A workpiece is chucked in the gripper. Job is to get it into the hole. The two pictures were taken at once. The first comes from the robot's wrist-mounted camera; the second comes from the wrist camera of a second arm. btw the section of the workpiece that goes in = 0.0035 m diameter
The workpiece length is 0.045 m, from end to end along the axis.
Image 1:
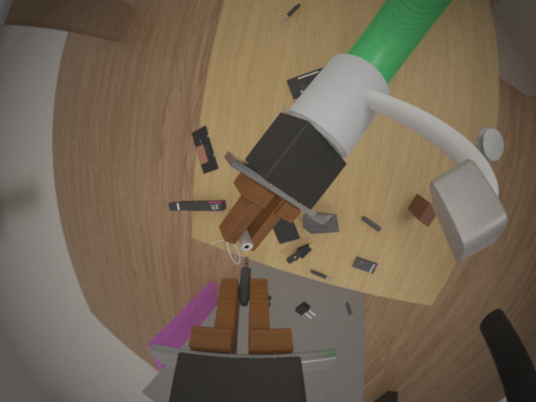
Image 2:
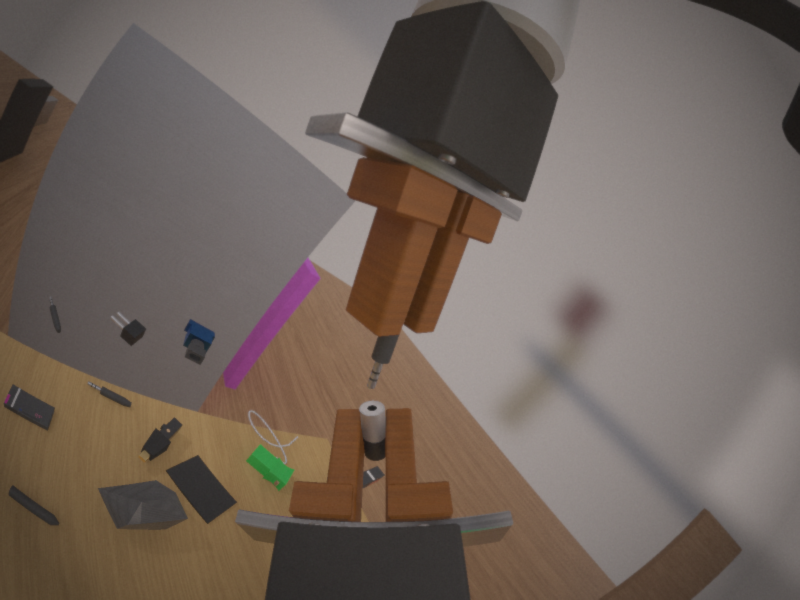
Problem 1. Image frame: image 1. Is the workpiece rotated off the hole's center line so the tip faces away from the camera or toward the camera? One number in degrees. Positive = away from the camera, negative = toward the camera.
14

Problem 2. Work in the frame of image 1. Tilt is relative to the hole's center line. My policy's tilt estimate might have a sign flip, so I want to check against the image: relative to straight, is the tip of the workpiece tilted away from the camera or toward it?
The tip is tilted away from the camera.

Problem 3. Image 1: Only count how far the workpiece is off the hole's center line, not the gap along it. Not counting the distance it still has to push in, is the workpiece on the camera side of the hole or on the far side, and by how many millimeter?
On the far side, 2.5 mm.

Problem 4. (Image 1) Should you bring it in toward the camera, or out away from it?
In toward the camera

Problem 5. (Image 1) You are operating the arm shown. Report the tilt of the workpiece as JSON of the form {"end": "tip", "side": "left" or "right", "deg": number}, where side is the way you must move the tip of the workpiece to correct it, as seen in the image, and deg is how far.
{"end": "tip", "side": "left", "deg": 14}

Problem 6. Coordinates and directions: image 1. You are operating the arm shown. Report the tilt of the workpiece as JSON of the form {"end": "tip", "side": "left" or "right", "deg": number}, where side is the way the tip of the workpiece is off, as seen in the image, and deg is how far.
{"end": "tip", "side": "right", "deg": 14}
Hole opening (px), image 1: (246,246)
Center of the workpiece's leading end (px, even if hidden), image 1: (246,257)
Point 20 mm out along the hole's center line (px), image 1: (253,267)
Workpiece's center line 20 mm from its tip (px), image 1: (245,276)
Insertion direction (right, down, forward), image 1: [-0.30, -0.61, 0.73]
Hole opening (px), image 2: (372,408)
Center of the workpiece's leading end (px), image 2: (370,387)
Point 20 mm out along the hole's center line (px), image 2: (368,367)
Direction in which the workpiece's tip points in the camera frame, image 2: [-0.32, 0.91, 0.27]
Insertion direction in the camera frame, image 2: [0.02, 0.94, 0.33]
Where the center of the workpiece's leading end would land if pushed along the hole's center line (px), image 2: (371,402)
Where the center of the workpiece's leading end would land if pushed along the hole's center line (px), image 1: (244,249)
